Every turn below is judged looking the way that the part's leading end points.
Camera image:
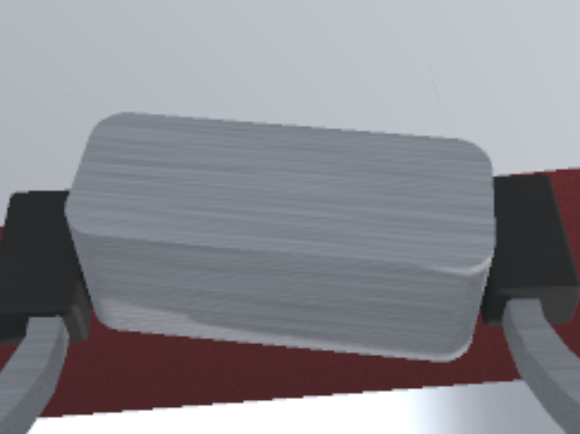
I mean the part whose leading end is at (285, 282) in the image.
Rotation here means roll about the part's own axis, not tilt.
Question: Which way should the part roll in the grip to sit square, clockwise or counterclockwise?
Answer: counterclockwise
